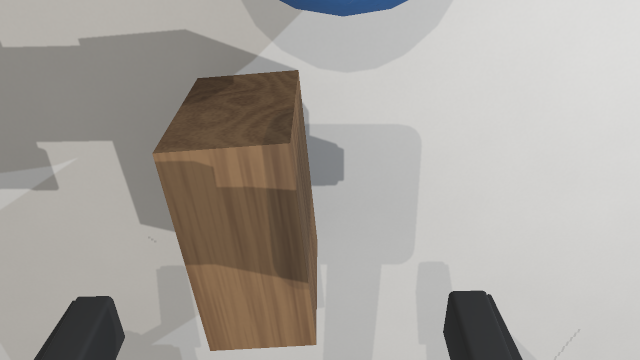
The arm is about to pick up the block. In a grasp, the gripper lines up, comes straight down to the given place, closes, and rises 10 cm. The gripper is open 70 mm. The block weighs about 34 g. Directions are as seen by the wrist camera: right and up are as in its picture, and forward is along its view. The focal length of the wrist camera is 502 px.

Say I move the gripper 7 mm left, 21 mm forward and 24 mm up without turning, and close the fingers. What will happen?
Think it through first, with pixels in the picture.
Open fingertips: (124, 203) and (395, 198)
Their height above the table: 15 mm
Way in: clear.
The fingers overlap it by 25 mm from their tips.
Width at the pads: 26 mm
Once gripped, the pads press on it head-on.
Weight: about 34 g
Center of mass: (255, 207), 2 mm horizontally from the middle of where it's gripped
The pads can hold that.
Answer: It's held firmly, and lifts cleanly.

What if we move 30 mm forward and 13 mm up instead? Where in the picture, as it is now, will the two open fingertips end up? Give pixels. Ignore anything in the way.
(163, 241) and (417, 236)

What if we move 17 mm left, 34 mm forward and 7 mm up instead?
(107, 259) and (354, 255)
